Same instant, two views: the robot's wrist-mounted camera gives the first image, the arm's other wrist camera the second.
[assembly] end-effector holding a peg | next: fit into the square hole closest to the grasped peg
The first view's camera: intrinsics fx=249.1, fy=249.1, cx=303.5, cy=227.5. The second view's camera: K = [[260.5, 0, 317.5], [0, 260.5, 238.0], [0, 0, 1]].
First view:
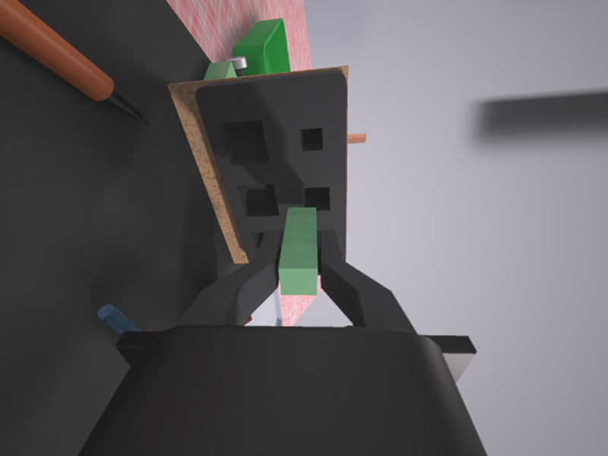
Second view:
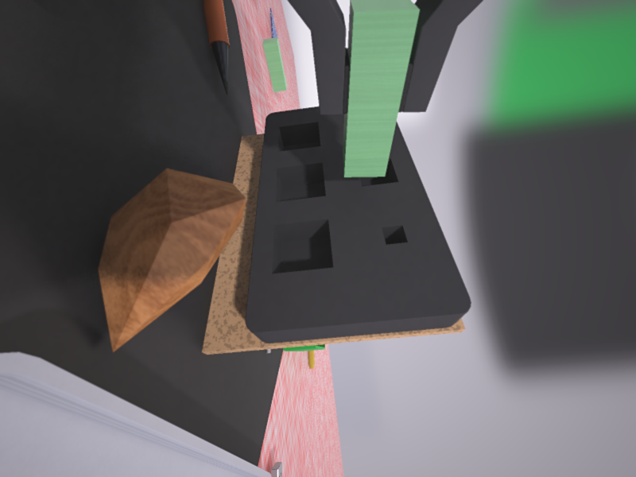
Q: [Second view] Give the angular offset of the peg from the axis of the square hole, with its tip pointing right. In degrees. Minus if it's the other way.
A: -4
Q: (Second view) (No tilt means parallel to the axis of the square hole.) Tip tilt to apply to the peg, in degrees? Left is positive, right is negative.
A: -4°
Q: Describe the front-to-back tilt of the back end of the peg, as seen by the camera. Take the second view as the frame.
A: Leaning away from the camera
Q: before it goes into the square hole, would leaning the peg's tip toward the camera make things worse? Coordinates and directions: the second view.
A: yes
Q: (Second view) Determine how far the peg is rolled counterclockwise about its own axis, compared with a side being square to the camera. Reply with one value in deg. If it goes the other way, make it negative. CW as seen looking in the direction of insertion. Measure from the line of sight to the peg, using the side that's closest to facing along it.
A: 9
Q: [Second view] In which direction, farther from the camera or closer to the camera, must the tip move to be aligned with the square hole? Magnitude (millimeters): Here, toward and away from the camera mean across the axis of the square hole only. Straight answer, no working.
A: Farther, 9.0 mm
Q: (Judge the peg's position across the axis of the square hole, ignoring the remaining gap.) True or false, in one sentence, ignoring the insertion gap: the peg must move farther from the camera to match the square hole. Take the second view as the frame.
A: True, it must move farther from the camera.
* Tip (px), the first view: (302, 219)
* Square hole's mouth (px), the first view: (316, 199)
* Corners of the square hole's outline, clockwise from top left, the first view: (301, 188), (329, 187), (330, 210), (304, 211)
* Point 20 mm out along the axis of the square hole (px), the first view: (314, 217)
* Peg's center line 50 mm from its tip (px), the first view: (299, 275)
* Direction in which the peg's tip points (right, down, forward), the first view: [0.03, -0.56, 0.83]
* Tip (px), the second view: (362, 164)
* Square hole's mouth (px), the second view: (376, 171)
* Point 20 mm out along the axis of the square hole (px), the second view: (380, 136)
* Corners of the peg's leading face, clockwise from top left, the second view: (342, 153), (379, 153), (384, 176), (344, 177)
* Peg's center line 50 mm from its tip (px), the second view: (379, 24)
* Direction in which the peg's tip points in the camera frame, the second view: [0.03, 0.62, 0.78]
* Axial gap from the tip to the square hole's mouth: 12.0 mm
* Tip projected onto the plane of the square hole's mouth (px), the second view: (361, 184)
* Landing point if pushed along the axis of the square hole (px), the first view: (304, 209)
